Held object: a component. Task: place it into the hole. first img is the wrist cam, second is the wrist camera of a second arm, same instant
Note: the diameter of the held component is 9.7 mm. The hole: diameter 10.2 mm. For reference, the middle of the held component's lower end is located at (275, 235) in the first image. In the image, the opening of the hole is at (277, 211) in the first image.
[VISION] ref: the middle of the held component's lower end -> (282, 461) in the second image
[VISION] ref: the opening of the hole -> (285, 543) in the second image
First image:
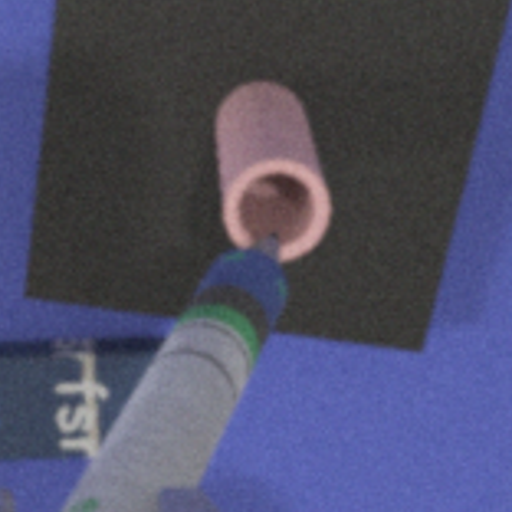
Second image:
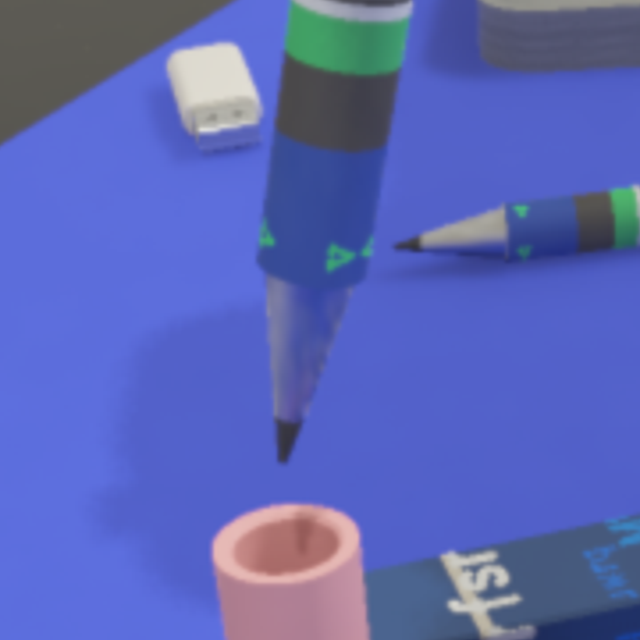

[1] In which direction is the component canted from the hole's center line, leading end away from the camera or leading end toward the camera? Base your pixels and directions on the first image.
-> Away
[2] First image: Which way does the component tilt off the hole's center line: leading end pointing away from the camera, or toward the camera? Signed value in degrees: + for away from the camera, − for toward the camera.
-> +3
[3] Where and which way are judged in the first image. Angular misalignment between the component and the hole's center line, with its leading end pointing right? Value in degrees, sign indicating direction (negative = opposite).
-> +14
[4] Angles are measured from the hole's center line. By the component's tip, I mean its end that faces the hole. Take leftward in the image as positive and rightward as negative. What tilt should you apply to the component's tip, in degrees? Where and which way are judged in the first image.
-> 14°
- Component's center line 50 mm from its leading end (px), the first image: (187, 396)
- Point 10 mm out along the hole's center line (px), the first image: (281, 236)
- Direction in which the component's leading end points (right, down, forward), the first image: [0.24, -0.49, 0.84]
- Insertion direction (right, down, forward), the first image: [0.00, -0.51, 0.86]
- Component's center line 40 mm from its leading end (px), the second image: (349, 13)
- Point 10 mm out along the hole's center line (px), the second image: (274, 449)
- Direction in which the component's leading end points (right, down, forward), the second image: [-0.12, 0.78, 0.61]
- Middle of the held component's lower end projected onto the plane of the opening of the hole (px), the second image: (292, 540)
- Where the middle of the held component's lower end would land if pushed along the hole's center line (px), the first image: (271, 213)
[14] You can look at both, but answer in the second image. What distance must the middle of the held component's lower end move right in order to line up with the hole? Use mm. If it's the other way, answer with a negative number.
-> -0.7
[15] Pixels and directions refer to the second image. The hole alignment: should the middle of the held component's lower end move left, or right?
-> Left
